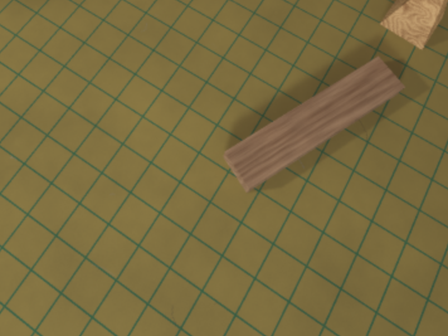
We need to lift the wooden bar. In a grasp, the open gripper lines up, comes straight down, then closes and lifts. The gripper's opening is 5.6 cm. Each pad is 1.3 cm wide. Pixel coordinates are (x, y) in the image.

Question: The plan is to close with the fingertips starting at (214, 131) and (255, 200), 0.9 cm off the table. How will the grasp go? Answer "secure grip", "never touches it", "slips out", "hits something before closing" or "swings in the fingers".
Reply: secure grip
